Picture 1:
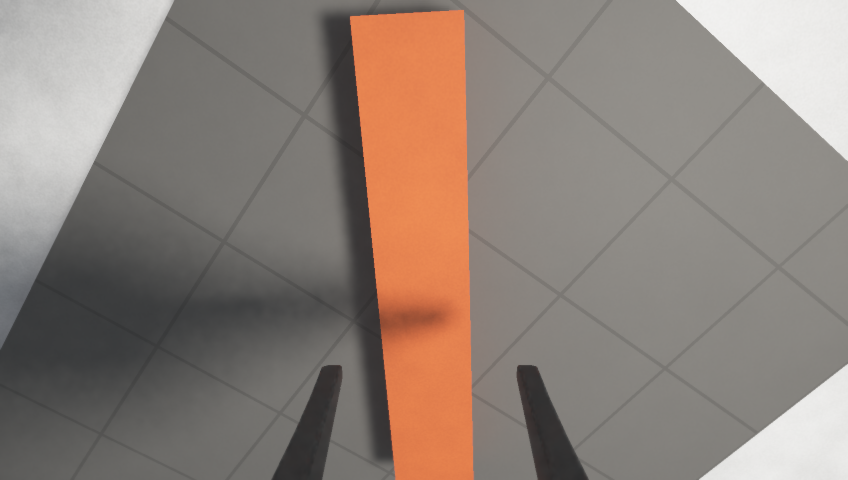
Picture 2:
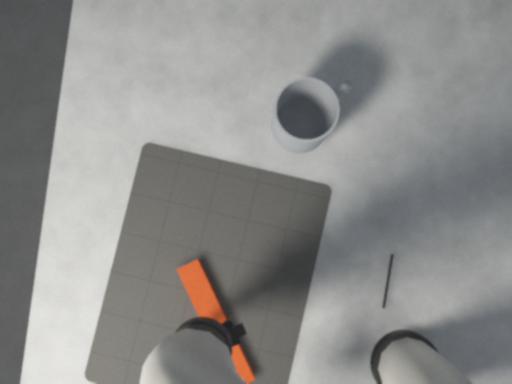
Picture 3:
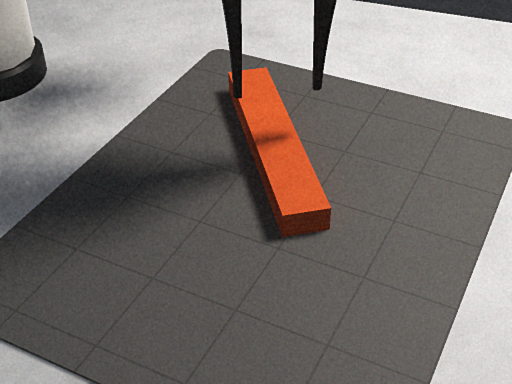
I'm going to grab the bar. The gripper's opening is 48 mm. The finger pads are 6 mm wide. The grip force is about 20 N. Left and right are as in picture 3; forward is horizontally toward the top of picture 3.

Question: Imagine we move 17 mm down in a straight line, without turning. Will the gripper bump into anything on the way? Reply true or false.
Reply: false
